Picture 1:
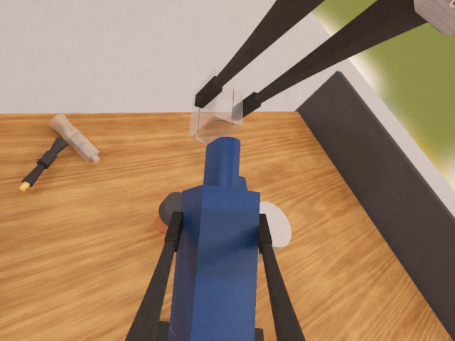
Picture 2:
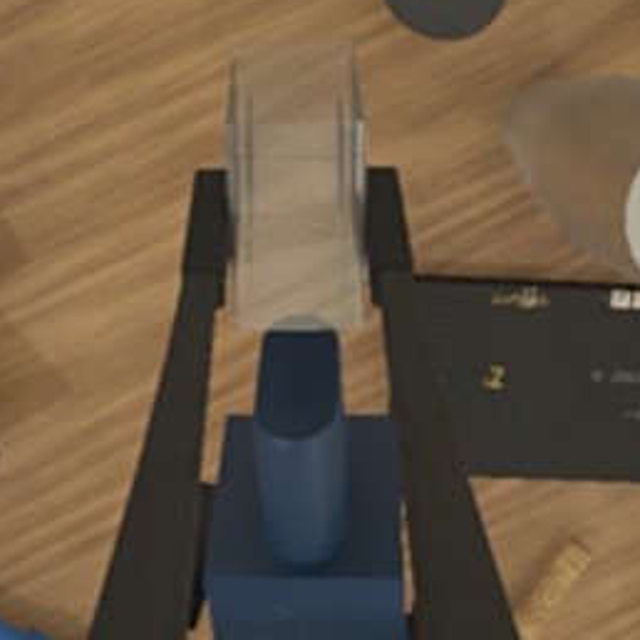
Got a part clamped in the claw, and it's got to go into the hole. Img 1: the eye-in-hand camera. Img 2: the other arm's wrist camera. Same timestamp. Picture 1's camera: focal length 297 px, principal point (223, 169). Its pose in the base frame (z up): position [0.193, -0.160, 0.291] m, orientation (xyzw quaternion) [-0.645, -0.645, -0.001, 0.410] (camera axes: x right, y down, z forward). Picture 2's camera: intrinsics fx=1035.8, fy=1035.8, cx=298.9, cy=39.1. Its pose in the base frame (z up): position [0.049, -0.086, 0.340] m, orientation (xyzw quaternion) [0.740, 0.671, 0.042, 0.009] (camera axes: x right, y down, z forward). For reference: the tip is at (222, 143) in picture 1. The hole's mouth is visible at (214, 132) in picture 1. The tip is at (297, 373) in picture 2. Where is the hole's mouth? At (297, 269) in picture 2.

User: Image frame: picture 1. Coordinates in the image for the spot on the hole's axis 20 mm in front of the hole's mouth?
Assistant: (212, 167)
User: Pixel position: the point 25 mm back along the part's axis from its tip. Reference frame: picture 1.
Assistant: (219, 193)
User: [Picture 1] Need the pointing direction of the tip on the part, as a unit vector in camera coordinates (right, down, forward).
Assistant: [0.07, -0.98, 0.21]
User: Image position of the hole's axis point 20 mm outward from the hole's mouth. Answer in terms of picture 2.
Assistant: (299, 385)
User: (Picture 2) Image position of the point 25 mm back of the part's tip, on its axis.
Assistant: (308, 493)
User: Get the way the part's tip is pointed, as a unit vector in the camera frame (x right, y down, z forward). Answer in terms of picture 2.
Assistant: [-0.06, -0.88, -0.48]
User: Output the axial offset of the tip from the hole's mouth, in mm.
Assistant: 10.3
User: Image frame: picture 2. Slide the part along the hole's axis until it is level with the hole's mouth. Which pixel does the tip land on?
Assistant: (296, 309)
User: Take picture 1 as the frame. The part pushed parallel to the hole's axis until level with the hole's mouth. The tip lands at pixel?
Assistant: (223, 125)
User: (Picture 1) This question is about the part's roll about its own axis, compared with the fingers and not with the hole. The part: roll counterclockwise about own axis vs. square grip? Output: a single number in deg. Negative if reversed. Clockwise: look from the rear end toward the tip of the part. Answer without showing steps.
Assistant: -25
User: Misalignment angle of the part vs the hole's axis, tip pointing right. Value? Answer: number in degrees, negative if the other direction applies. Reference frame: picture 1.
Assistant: 2
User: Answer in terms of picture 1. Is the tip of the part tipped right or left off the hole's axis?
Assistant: right
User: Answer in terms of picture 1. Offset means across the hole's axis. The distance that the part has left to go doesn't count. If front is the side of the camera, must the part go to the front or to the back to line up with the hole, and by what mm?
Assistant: To the back, 8.7 mm.
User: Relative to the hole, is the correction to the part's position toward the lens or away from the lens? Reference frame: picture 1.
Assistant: Away from the lens
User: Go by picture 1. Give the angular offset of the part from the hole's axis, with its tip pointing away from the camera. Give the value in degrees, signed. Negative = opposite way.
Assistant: -10
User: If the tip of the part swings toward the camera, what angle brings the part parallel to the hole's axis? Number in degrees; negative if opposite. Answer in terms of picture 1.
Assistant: -10
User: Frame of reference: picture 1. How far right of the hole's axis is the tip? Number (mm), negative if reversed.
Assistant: 4.5
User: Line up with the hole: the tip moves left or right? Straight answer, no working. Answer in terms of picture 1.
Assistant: left
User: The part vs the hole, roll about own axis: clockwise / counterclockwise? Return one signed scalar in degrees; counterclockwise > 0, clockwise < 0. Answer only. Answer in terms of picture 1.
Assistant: 4
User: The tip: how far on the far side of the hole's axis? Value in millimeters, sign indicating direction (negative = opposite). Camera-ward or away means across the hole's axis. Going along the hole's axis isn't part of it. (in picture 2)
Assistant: -9.8
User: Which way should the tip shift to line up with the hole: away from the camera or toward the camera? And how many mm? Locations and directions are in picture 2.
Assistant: 9.8 mm away
